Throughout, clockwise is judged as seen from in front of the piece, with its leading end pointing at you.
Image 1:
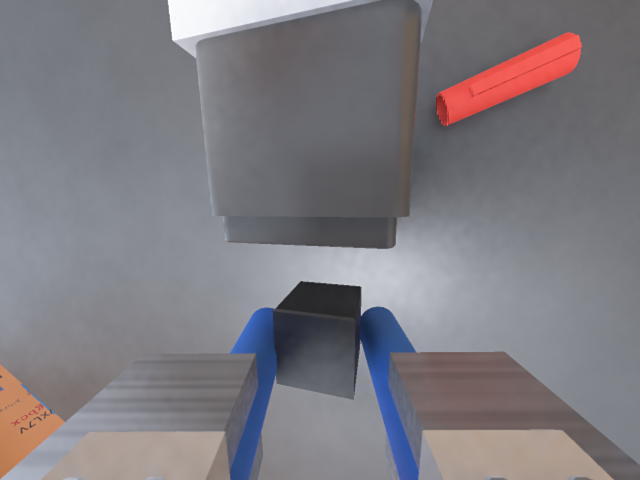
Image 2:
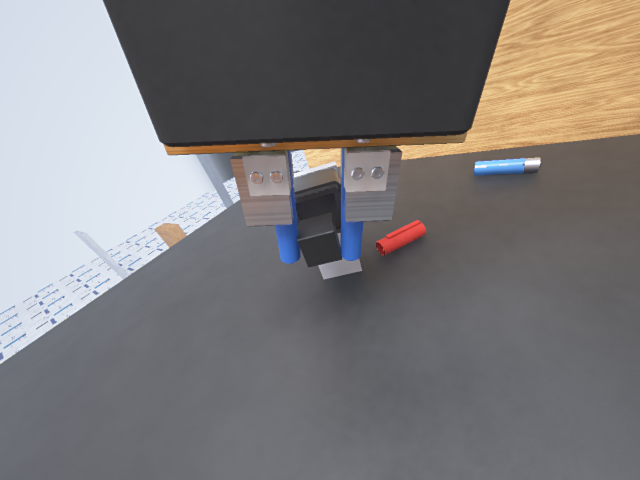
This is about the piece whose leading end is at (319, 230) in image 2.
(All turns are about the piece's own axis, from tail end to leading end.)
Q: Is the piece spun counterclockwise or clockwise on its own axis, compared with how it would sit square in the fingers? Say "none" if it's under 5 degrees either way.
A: clockwise
